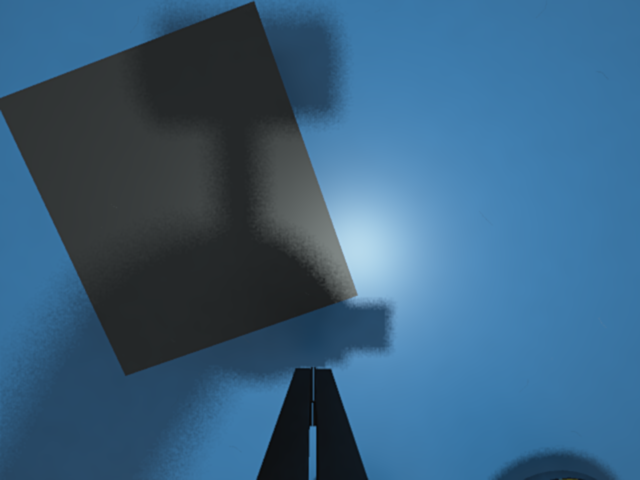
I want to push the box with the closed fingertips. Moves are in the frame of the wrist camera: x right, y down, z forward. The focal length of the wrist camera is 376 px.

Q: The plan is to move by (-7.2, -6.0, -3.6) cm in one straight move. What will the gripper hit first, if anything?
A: The box

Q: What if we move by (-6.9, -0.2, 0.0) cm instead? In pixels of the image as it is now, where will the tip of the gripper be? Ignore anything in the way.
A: (156, 374)

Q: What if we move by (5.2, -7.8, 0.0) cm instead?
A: (430, 202)

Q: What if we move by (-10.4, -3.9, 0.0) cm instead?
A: (78, 289)

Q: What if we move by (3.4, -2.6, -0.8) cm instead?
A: (393, 324)
